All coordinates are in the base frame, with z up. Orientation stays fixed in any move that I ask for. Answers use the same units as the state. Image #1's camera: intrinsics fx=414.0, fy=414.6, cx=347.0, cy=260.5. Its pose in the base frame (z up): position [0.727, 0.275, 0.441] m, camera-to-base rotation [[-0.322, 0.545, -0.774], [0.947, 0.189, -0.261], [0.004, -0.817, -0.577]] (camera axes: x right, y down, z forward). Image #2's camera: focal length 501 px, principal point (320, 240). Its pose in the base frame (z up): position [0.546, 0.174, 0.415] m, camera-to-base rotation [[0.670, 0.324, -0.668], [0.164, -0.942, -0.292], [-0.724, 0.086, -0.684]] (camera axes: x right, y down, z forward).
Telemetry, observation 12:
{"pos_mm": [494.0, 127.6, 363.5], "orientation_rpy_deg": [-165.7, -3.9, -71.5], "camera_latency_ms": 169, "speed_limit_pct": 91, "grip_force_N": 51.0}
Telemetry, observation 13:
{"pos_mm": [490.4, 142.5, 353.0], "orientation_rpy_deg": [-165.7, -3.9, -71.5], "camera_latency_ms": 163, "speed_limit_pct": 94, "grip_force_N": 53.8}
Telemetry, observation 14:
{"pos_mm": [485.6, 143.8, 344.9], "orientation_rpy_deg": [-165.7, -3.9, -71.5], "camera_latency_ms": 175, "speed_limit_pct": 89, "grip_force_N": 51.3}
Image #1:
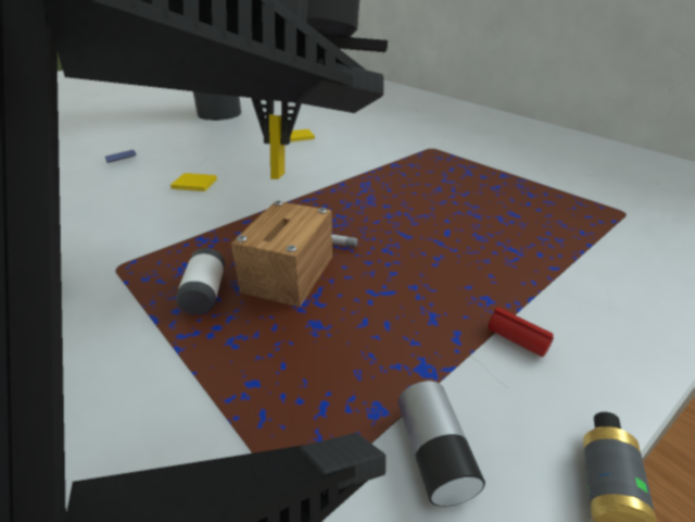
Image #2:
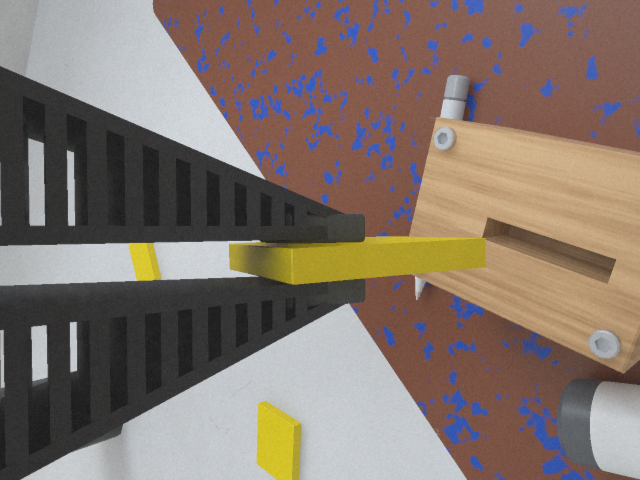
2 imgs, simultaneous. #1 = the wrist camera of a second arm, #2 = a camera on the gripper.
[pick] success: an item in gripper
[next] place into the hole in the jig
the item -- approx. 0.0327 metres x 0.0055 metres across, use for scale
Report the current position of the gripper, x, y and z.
[485.6, 143.8, 344.9]
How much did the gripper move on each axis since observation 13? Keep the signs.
[-4.8, 1.3, -8.1]
